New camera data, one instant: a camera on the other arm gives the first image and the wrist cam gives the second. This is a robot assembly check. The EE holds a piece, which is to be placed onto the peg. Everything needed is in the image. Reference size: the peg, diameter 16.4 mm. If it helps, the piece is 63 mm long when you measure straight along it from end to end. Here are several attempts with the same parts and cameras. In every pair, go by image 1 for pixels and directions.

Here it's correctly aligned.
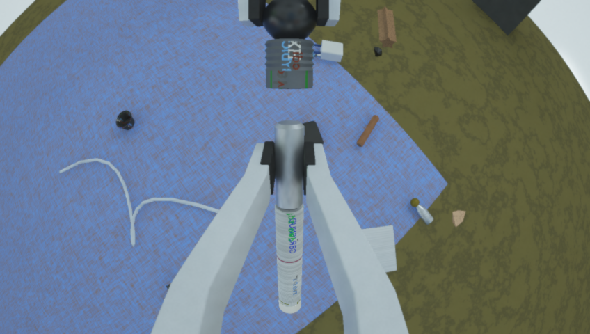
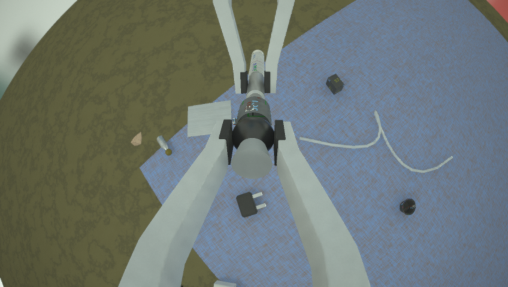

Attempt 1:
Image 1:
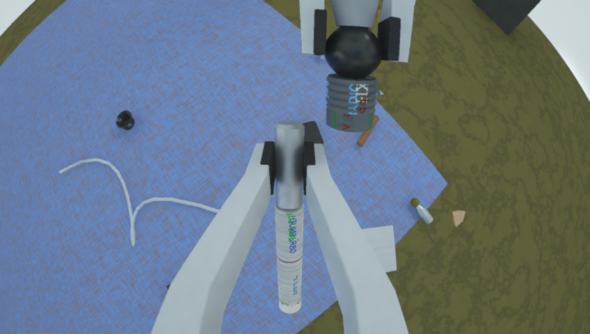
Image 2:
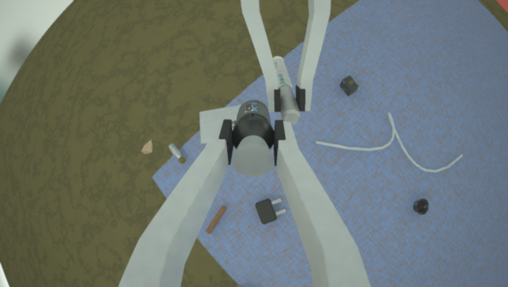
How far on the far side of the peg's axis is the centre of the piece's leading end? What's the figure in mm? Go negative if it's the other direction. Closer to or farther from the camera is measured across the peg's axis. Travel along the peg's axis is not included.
-5
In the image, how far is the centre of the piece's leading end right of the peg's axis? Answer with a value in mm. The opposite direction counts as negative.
32
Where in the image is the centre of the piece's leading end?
(349, 123)

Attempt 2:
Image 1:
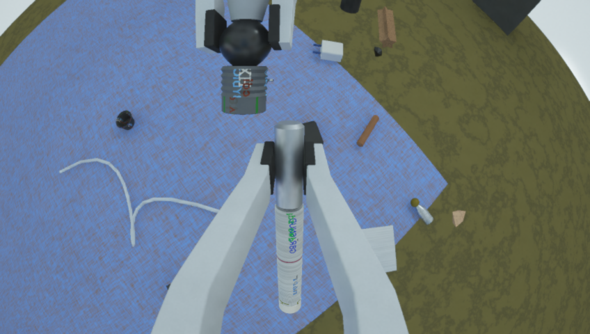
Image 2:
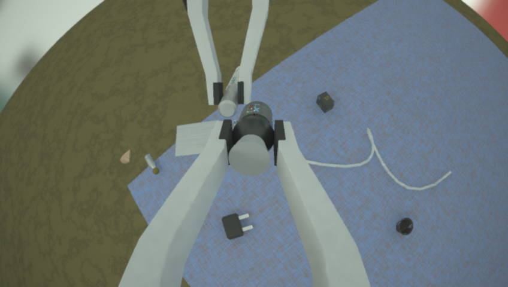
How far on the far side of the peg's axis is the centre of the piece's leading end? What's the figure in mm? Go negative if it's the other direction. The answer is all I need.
6
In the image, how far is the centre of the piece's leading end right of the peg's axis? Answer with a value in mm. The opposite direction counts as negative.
-25
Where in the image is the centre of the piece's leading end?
(243, 110)

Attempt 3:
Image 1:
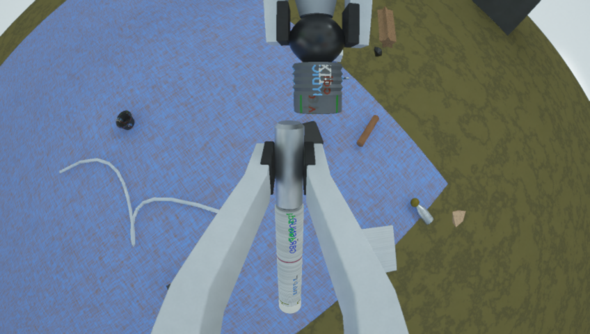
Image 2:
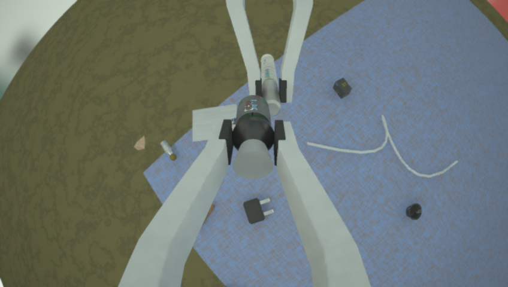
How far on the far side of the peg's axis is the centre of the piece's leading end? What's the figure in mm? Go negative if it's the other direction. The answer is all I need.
-5
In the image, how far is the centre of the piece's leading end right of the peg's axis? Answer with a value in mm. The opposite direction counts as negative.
15
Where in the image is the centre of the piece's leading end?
(317, 111)
